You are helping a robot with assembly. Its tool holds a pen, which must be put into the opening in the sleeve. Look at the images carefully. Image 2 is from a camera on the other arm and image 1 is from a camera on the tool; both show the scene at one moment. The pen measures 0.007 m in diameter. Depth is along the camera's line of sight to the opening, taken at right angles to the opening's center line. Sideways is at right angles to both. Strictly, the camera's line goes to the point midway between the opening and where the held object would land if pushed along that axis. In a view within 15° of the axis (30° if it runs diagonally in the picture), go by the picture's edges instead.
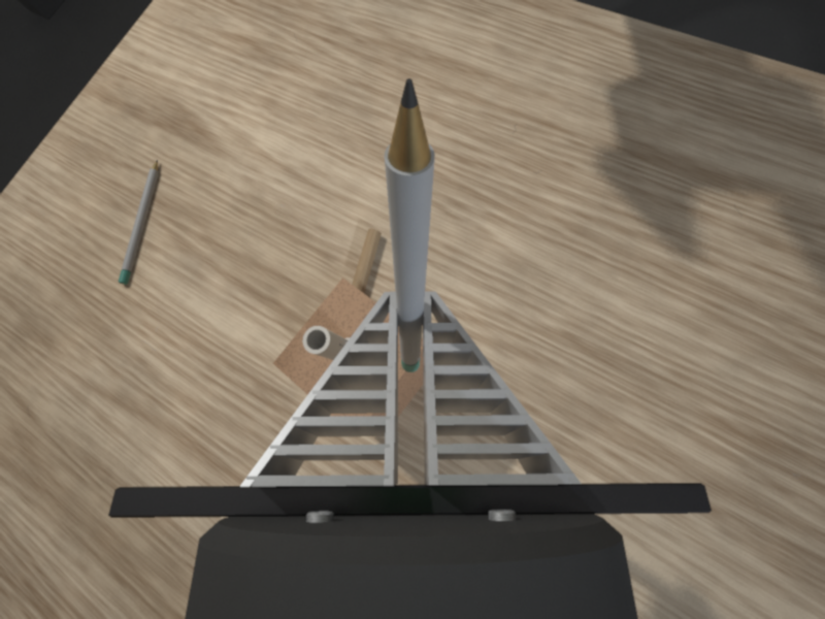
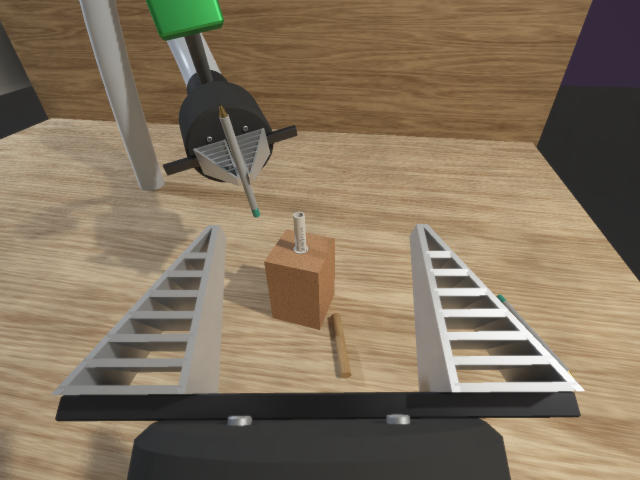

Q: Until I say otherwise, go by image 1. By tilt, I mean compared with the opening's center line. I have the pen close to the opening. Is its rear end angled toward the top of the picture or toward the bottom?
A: Top
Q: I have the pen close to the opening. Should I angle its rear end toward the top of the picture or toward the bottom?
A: Bottom
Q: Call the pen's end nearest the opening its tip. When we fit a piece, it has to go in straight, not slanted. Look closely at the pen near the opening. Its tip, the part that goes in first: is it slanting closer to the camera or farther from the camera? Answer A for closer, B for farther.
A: B
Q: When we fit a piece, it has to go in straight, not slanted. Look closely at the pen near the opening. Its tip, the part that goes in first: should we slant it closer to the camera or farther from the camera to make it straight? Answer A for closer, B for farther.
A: A
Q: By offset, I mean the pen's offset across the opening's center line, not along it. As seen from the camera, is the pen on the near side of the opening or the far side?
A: near
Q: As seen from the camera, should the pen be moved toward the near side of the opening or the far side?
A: far
